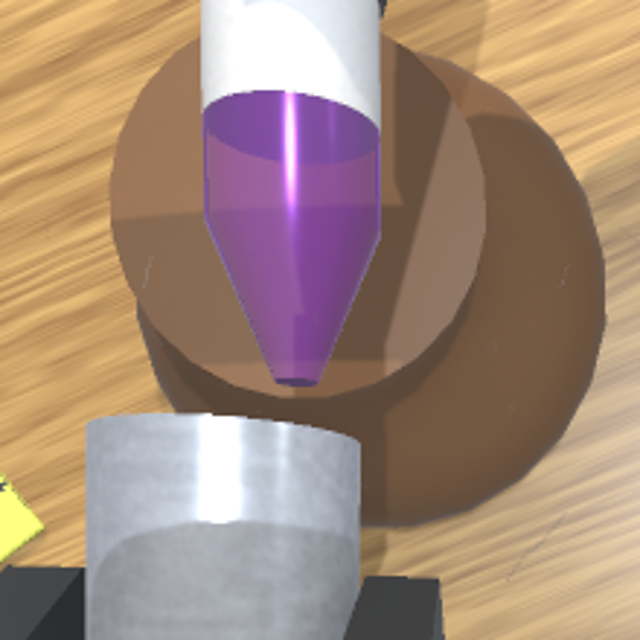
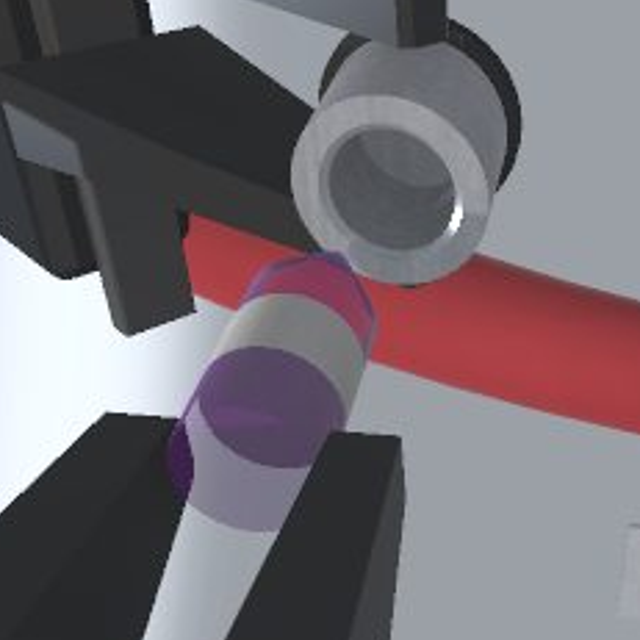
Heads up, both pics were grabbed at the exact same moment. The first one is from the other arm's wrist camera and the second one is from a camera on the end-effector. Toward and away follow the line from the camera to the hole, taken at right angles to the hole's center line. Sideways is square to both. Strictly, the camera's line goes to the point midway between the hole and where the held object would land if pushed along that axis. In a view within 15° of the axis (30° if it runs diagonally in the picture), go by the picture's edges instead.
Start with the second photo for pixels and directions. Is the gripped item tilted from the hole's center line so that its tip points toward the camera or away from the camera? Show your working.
If it were straight, the gripped item would be seen about 32° from end-on
It's seen about 30° from end-on
Its rear end leans 32 - 30 = 2° toward the camera, so its tip points away from the camera
Answer: away
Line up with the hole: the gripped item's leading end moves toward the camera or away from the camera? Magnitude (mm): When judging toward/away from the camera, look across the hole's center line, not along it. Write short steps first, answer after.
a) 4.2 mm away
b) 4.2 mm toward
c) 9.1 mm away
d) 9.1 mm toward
The second photo: tip at (334, 264), hole at (390, 195)
The first photo: tip at (296, 382), hole at (228, 437)
Let g be the gap along the axis, d the offset away from the second photo's camera, and s the offset to the right in the second photo
s ≈ -2.7 mm
In the second photo it looks 9.7 mm out along the axis: 0.46 g + 0.89 d + 0.02 s = 9.7
In the first photo it looks 4.7 mm out along the axis: 0.99 g + 0.09 d - 0.11 s = 4.7
Solving: g = 3.6 mm, d = 9.1 mm
Answer: d
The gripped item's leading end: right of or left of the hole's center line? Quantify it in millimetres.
left, 2.7 mm
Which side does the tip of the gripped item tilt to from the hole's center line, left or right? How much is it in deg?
0°
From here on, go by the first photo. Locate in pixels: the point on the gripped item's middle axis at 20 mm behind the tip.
(293, 130)
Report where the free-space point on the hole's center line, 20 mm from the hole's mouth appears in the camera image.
(230, 198)
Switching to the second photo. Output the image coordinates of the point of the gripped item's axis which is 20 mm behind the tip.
(295, 355)
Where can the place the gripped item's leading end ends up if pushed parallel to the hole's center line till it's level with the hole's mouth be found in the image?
(340, 249)
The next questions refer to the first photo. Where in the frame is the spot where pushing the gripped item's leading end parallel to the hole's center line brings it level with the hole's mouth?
(295, 427)
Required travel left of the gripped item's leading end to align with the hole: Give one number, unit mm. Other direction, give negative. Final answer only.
5.4
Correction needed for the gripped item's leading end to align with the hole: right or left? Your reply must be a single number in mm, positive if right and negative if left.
-5.4
